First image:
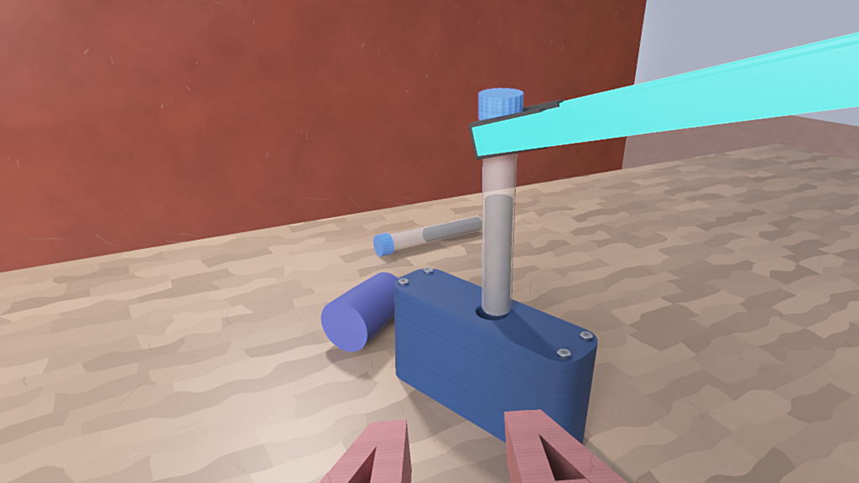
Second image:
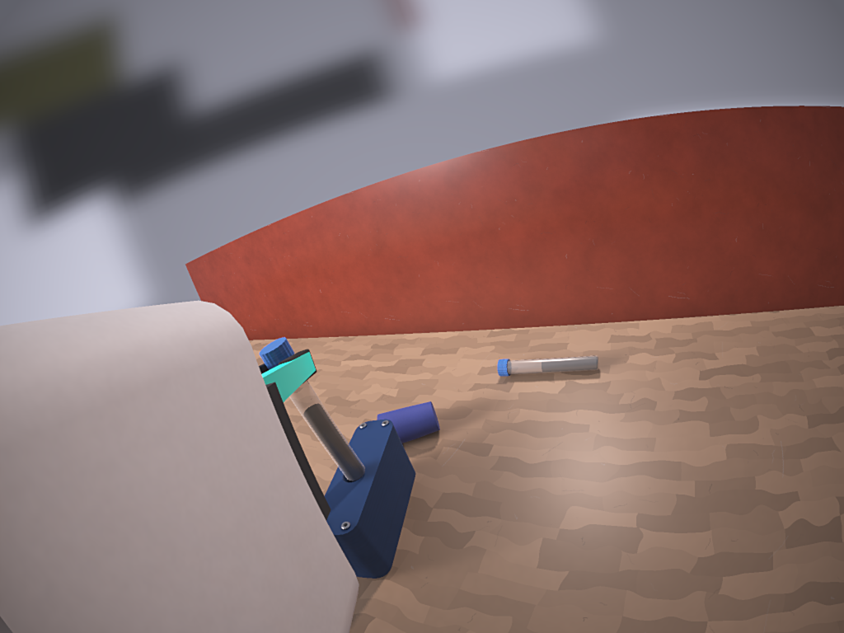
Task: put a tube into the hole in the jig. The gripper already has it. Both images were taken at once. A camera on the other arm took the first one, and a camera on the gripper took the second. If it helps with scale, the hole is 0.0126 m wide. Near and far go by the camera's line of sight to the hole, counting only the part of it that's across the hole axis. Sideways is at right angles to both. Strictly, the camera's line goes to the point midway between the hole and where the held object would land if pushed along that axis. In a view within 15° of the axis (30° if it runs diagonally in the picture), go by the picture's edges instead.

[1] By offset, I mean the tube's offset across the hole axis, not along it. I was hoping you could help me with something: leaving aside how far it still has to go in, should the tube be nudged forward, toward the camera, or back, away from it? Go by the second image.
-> back
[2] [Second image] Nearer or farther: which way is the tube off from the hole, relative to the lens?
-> Nearer
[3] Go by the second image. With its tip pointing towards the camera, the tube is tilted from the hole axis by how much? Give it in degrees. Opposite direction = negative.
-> 2.6
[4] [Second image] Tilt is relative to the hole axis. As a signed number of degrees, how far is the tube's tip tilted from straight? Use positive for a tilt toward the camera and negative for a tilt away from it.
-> +2.6°
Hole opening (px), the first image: (491, 311)
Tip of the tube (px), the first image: (496, 308)
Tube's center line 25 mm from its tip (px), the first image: (497, 253)
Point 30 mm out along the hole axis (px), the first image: (496, 243)
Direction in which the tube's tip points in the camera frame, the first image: [0.04, 0.89, 0.45]
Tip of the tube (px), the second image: (356, 473)
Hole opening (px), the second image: (353, 473)
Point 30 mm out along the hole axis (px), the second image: (330, 435)
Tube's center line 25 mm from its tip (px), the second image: (334, 442)
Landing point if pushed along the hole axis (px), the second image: (356, 474)
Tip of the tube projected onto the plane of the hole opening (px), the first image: (496, 309)
